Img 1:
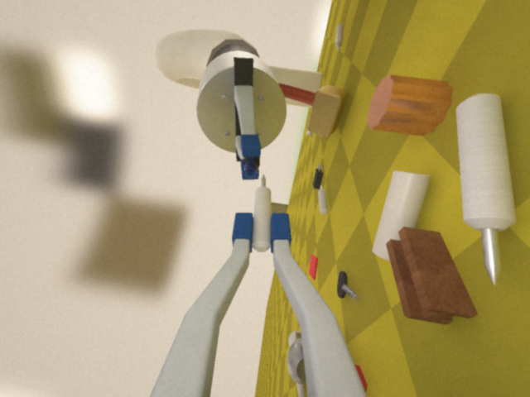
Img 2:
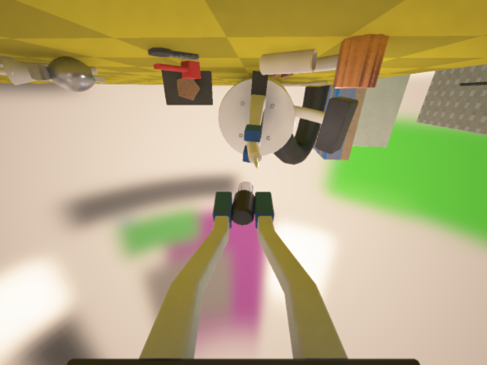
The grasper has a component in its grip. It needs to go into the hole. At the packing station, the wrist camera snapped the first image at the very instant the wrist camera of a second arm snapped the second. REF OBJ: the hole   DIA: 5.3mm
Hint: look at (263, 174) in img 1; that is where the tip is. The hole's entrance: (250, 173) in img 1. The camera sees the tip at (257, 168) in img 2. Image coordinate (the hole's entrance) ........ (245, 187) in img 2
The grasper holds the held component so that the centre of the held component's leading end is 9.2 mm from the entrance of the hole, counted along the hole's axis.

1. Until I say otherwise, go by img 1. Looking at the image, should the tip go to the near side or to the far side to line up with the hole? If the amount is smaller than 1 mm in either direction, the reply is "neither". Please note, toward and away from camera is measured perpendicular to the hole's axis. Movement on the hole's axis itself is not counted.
Far side
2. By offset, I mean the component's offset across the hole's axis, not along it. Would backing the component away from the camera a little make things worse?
No
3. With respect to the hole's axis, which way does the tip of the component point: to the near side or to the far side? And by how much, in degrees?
Near side, 7 deg
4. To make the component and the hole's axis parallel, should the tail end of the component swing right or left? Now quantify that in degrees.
0 deg
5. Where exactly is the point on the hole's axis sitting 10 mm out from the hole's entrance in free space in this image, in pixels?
(249, 182)
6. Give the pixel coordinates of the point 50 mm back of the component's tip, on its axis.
(261, 249)
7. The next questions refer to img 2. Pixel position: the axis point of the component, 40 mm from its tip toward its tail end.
(252, 144)
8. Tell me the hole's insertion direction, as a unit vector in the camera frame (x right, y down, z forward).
[-0.08, 0.54, -0.84]
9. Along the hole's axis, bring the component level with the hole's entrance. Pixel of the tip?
(256, 175)
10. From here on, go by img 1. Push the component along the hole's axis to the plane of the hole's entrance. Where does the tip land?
(263, 166)
